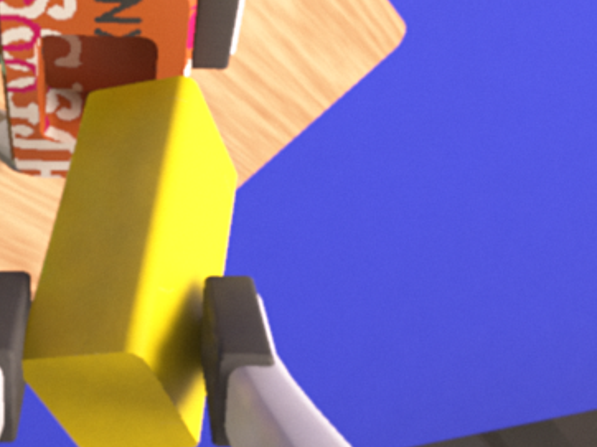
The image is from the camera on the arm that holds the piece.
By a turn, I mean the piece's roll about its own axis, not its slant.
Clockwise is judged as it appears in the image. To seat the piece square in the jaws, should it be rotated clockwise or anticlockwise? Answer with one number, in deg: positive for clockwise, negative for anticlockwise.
+23
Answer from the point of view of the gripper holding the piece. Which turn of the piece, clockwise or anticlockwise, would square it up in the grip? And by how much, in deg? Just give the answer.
Clockwise, 23 degrees
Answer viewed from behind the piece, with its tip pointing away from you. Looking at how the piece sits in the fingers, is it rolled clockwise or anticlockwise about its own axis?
Anticlockwise
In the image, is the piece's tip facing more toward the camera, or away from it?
Away
